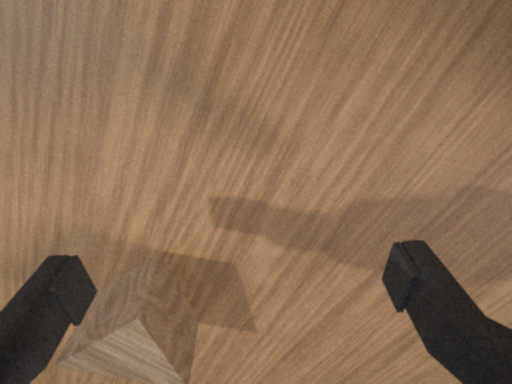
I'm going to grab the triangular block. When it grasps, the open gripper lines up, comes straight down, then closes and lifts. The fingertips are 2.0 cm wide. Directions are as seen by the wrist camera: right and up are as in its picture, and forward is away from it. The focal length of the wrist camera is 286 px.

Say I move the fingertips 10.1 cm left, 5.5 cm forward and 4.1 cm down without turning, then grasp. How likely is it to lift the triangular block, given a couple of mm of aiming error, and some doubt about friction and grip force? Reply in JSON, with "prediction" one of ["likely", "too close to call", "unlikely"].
{"prediction": "unlikely"}

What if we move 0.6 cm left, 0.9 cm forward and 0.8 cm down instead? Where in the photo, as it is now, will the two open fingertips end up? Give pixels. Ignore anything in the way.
[86, 285] and [359, 274]

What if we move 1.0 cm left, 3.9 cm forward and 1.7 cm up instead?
[115, 217] and [330, 208]

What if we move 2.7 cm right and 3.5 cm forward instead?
[188, 252] and [409, 243]

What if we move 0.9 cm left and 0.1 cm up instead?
[63, 270] and [361, 258]
